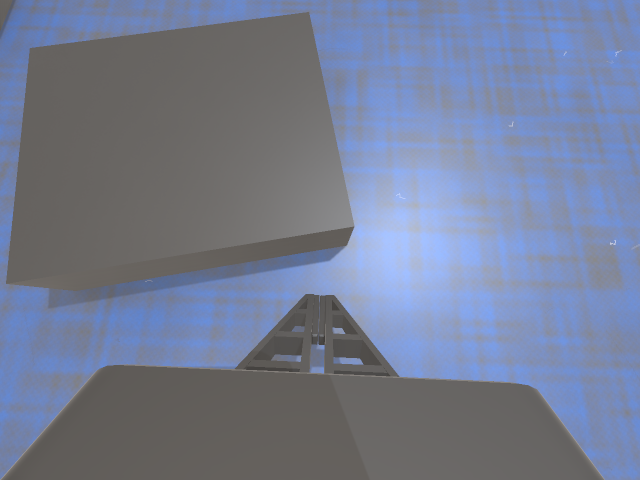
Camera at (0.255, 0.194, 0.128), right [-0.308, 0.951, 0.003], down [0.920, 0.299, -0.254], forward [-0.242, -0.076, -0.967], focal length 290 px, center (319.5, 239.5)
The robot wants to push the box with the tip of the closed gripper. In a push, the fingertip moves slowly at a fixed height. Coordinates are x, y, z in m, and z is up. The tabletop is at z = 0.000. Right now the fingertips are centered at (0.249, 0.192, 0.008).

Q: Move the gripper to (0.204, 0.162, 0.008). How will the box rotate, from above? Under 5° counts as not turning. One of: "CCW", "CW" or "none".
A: CCW
